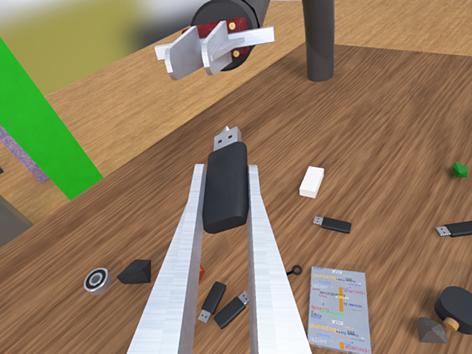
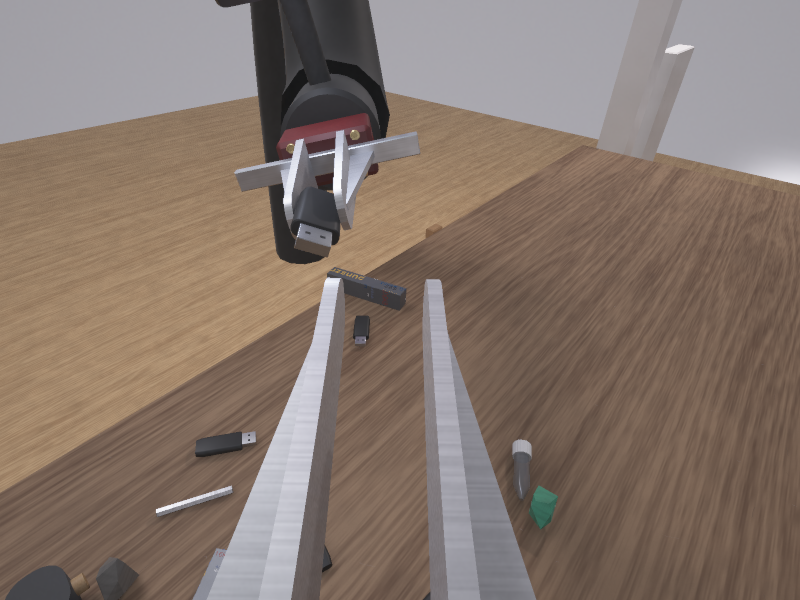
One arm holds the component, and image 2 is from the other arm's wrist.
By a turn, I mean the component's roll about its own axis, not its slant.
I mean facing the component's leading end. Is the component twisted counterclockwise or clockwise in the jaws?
Clockwise

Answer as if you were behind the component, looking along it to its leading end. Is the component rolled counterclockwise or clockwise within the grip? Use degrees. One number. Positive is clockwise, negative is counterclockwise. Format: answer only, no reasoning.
-30.8

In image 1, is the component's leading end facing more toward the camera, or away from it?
Away
